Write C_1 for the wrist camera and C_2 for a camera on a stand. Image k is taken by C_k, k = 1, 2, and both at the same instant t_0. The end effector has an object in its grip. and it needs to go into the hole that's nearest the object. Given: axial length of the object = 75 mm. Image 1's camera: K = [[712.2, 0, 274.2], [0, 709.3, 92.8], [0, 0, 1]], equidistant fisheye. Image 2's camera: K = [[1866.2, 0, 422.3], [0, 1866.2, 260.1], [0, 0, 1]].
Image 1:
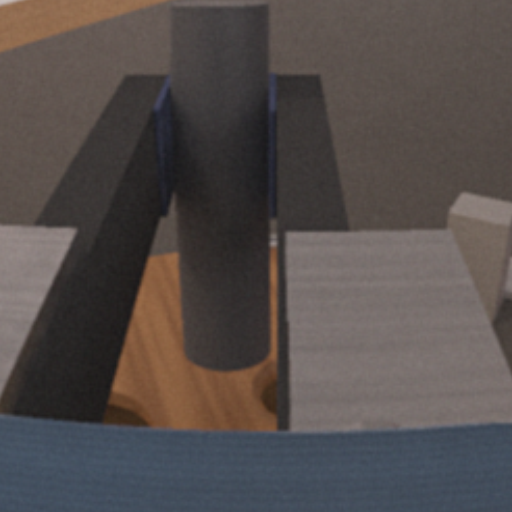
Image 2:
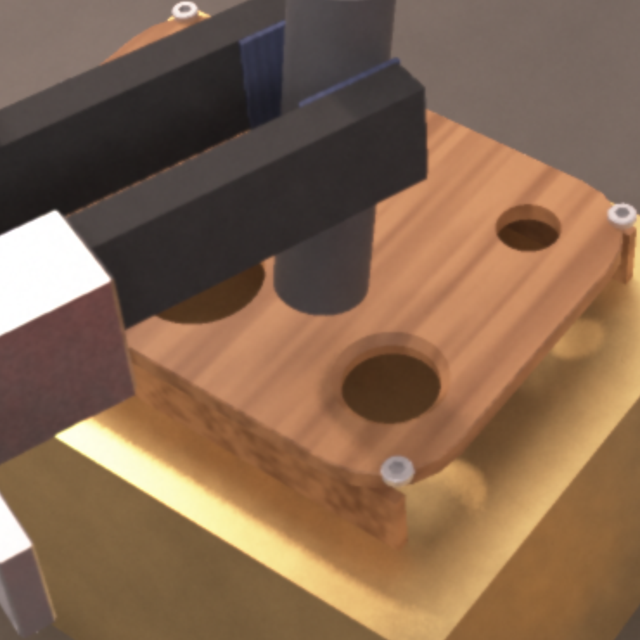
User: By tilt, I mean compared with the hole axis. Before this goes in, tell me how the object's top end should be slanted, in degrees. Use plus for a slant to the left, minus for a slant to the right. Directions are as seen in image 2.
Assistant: +7°
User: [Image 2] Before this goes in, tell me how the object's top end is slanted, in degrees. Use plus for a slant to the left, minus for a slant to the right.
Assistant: -7°
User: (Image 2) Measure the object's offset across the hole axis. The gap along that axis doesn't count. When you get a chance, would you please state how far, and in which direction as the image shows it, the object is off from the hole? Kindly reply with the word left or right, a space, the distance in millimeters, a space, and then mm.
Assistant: left 12.5 mm
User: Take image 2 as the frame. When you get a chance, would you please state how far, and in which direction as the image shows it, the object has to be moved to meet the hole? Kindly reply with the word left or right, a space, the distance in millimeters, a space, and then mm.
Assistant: right 12.5 mm
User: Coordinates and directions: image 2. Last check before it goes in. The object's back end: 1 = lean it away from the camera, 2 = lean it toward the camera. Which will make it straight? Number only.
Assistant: 2
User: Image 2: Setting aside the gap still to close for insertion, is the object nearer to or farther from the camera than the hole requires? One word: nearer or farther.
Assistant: farther
